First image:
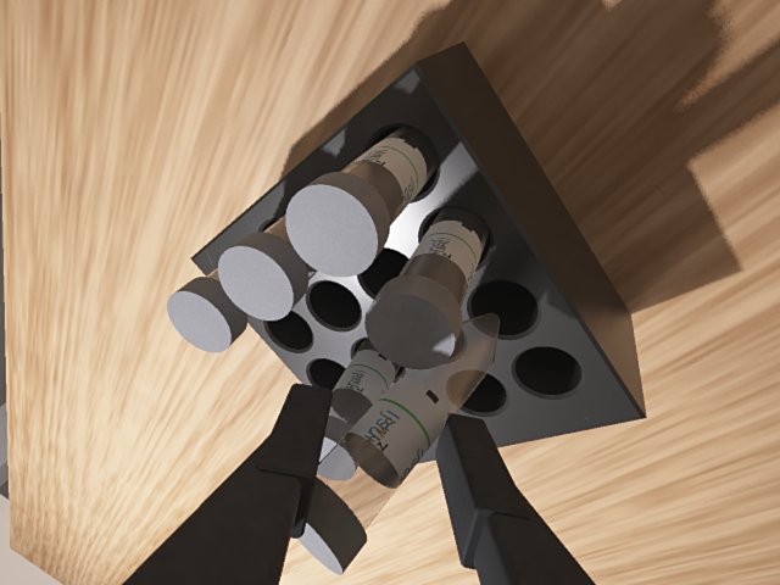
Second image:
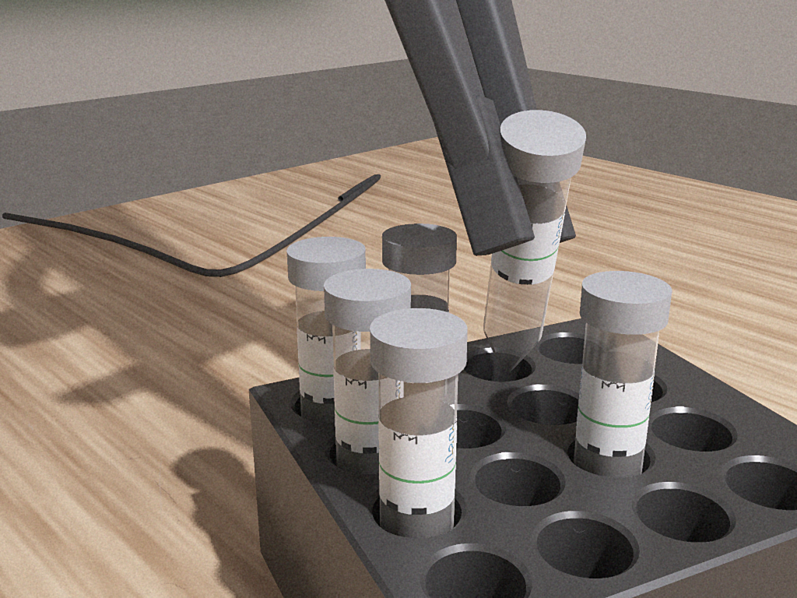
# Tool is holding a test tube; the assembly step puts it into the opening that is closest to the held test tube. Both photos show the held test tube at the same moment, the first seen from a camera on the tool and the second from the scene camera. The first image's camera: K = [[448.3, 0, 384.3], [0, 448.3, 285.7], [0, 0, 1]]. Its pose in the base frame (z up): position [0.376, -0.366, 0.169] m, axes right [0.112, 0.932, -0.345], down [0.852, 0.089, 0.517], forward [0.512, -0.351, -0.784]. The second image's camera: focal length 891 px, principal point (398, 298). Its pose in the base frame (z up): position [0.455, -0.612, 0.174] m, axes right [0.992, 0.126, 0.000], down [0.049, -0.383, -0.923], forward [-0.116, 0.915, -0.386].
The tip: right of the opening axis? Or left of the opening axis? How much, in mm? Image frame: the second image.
Right, 2.6 mm

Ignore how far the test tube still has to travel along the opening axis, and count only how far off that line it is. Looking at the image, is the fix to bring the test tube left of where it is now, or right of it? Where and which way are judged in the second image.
The fix is to bring it left.

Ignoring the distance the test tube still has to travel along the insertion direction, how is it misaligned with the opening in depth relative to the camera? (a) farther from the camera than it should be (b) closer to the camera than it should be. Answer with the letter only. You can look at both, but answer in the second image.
b

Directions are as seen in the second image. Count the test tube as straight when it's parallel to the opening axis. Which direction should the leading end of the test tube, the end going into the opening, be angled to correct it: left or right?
right

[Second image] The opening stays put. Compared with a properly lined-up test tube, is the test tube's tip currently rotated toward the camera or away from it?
The tip is rotated 19° away from the camera.

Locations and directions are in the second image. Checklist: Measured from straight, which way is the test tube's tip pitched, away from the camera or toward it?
The tip is pitched 19° away from the camera.

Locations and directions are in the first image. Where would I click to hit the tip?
(493, 318)

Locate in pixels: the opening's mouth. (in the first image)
(503, 310)

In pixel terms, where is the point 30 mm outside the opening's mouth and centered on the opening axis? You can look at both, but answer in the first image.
(486, 379)

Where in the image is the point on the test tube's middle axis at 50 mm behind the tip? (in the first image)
(391, 437)

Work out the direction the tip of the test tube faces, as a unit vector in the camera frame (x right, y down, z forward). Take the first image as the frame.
[0.62, -0.51, 0.59]

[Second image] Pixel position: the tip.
(506, 366)

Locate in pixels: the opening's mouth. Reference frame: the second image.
(497, 364)

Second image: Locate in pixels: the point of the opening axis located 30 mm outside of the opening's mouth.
(502, 267)

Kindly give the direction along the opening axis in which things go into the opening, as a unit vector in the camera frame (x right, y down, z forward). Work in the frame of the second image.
[0.00, 0.92, 0.39]

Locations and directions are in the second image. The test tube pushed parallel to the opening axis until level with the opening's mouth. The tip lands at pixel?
(506, 368)

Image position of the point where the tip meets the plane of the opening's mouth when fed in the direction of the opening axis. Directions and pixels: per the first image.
(494, 316)

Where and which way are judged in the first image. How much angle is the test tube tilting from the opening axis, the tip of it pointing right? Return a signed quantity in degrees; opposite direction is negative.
18

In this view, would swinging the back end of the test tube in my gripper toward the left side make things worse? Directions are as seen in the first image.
Yes

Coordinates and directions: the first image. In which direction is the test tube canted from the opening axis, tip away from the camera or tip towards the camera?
Towards

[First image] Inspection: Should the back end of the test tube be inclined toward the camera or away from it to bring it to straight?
The back end should be inclined 8° toward the camera.
